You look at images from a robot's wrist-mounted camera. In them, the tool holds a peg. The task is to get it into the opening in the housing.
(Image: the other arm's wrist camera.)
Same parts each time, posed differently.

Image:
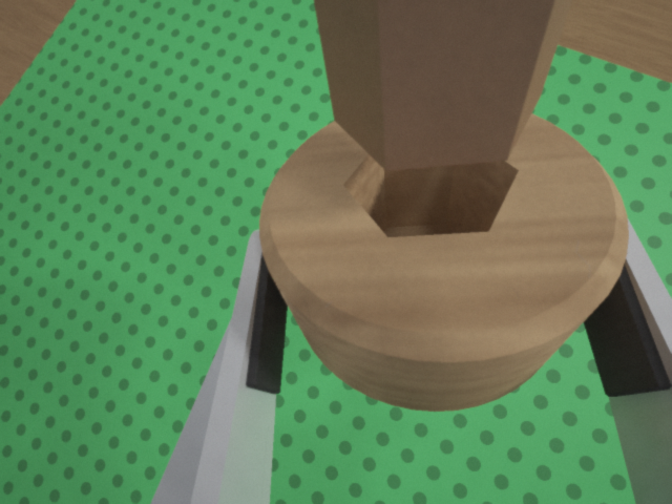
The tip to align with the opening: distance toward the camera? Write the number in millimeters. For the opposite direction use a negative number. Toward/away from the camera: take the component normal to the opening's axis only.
+0.2
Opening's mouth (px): [427, 177]
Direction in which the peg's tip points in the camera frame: [0.15, 0.60, 0.79]
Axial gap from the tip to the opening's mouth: 11.2 mm

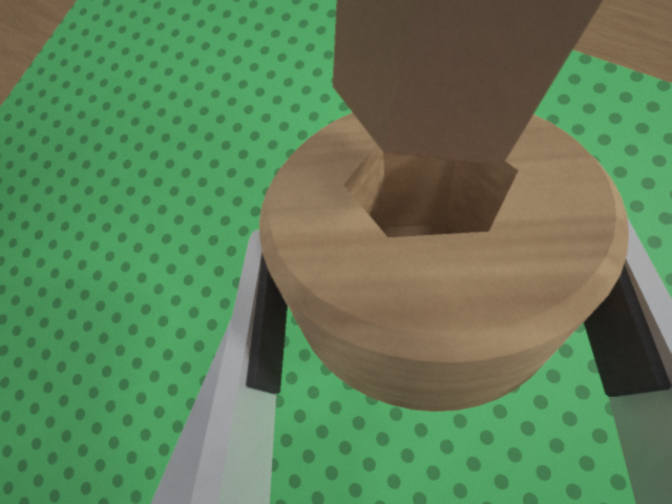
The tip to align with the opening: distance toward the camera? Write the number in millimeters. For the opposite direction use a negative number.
0.0
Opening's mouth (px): [427, 177]
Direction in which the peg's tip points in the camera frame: [-0.06, 0.55, 0.84]
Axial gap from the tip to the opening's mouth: 13.1 mm

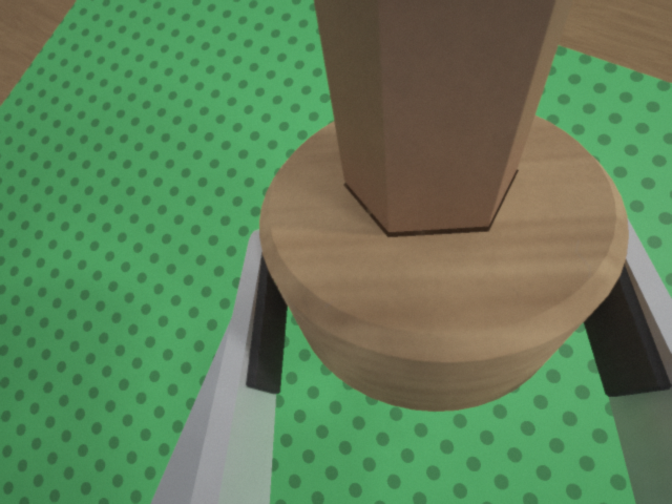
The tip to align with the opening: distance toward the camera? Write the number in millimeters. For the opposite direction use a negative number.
0.0
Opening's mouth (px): [427, 177]
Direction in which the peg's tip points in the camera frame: [0.15, 0.60, 0.79]
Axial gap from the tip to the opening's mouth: 0.1 mm

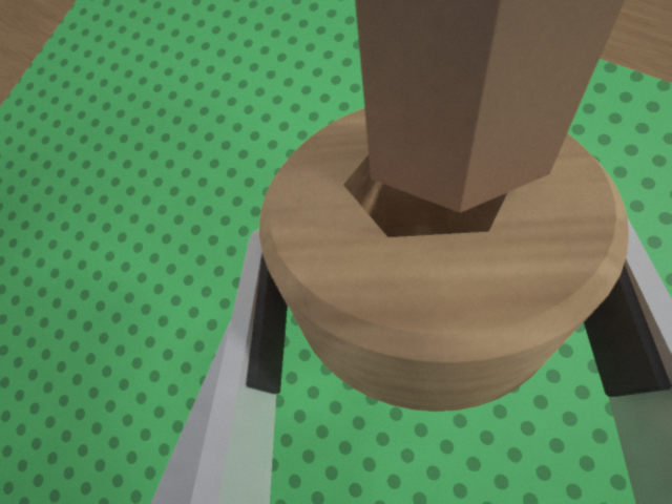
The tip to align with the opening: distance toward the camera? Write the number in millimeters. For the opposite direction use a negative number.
+1.1
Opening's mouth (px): [427, 177]
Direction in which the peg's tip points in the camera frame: [0.15, 0.60, 0.79]
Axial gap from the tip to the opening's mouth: 4.7 mm

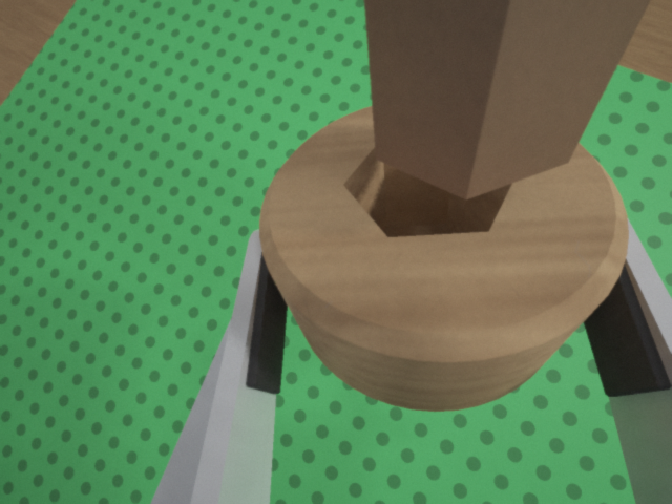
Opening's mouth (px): [427, 177]
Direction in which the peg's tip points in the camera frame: [0.15, 0.56, 0.81]
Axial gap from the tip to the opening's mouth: 8.1 mm
